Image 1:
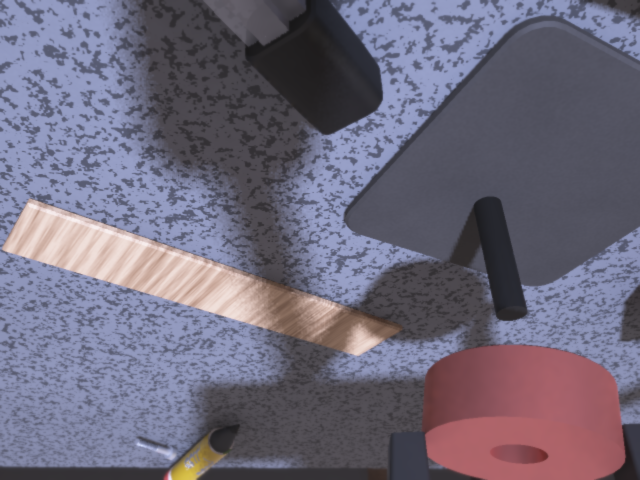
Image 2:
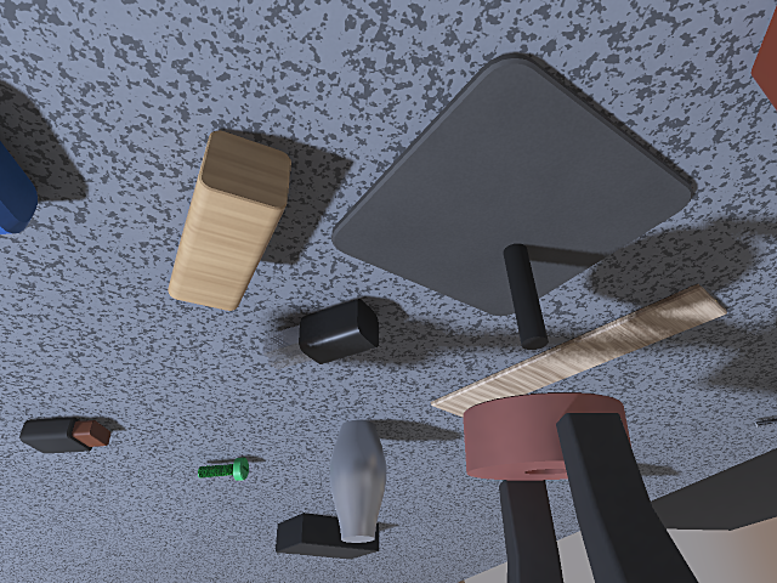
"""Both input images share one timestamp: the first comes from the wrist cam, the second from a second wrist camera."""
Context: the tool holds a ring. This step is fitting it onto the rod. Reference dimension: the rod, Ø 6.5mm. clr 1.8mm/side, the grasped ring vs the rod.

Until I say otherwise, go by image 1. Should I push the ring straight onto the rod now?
No. Tilt the ring's tail end 10° right and 4° to the far side, pivoting on its leading end. Move the ring 2.0 mm right and 1.7 mm to the far side. Then guide it straight on.

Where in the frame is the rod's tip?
(511, 313)

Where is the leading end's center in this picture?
(517, 386)

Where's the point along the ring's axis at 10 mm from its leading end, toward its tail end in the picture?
(518, 437)

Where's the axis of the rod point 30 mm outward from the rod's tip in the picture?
(544, 458)

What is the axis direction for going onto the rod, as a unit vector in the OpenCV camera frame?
[-0.03, -0.82, 0.58]

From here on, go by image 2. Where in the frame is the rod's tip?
(534, 343)

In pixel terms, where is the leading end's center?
(540, 411)

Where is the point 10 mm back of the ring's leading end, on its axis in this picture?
(546, 456)

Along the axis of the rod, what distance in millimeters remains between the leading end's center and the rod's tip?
16.5 mm

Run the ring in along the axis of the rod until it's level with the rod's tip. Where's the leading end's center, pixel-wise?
(527, 348)

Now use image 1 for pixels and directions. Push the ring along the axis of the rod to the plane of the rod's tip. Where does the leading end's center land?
(501, 311)

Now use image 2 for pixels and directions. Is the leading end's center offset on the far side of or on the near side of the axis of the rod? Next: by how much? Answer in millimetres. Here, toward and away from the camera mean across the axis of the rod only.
Far side, 1.8 mm

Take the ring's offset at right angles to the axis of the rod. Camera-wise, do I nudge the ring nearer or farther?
nearer

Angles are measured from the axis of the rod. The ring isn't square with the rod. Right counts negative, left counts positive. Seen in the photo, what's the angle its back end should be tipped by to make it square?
-4°

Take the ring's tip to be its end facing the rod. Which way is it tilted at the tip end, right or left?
right
